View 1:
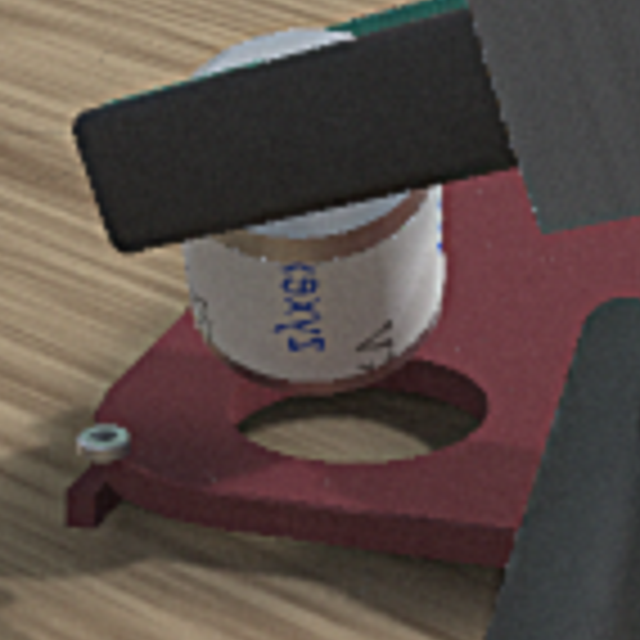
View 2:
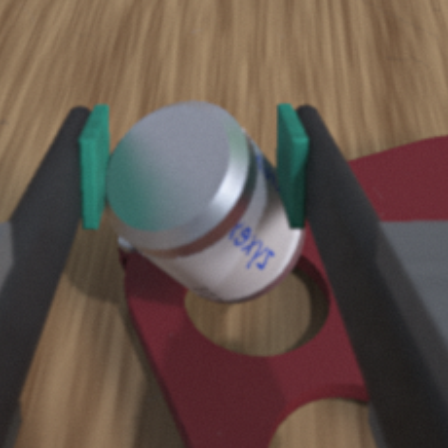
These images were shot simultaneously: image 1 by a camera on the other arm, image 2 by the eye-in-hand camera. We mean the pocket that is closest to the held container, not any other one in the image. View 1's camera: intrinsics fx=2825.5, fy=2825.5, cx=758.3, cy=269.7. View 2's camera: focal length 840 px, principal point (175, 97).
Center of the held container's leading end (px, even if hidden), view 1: (319, 302)
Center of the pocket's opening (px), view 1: (359, 405)
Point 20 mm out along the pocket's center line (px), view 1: (358, 223)
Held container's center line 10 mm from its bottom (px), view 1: (313, 243)
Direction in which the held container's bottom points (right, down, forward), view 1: [-0.07, 0.59, 0.80]
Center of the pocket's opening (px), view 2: (256, 294)
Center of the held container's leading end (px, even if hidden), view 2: (241, 238)
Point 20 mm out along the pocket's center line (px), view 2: (262, 215)
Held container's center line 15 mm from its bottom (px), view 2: (206, 204)
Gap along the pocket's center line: 11.7 mm
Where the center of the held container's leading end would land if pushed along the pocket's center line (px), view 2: (239, 282)
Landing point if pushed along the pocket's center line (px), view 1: (320, 408)
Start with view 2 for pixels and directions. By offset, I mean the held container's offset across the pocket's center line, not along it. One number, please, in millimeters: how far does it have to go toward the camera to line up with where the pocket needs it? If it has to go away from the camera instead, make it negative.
+2.3 mm
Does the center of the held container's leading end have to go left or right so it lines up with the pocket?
Right
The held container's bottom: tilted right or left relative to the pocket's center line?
Right
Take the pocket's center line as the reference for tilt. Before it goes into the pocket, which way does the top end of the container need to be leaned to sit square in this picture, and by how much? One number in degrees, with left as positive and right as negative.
-23°
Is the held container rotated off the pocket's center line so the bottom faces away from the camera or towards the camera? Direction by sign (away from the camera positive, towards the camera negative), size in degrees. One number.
+22
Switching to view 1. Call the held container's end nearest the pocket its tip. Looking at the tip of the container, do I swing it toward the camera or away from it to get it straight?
Toward
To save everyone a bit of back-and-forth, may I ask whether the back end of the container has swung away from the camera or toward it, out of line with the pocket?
Toward
